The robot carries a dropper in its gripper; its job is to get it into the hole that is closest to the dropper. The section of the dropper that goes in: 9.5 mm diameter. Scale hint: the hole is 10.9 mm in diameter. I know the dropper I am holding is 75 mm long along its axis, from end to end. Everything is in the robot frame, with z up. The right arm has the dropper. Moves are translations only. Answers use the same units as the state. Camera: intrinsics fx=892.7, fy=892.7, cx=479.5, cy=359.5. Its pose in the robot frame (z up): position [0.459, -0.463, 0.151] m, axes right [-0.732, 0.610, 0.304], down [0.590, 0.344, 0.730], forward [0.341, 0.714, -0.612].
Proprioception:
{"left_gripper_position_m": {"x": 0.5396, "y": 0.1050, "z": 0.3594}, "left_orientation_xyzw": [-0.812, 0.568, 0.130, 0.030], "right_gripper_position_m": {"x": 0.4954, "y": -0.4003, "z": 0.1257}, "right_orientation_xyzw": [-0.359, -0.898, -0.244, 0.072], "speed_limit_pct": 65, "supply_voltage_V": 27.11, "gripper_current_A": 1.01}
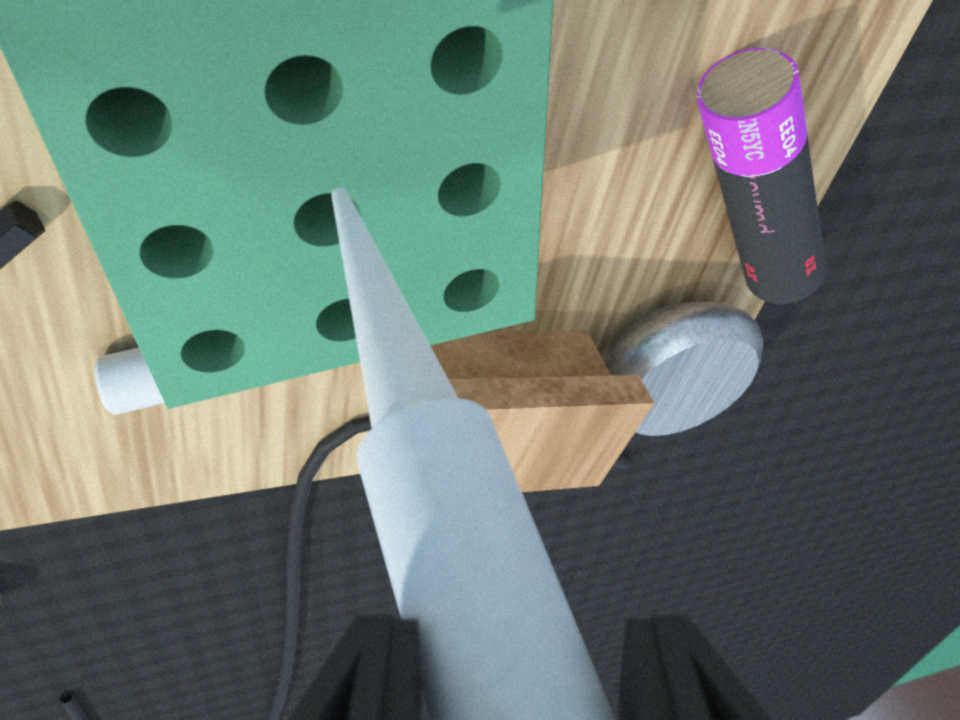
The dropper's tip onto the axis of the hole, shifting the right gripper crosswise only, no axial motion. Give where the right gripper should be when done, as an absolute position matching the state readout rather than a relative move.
{"x": 0.4954, "y": -0.4004, "z": 0.1257}
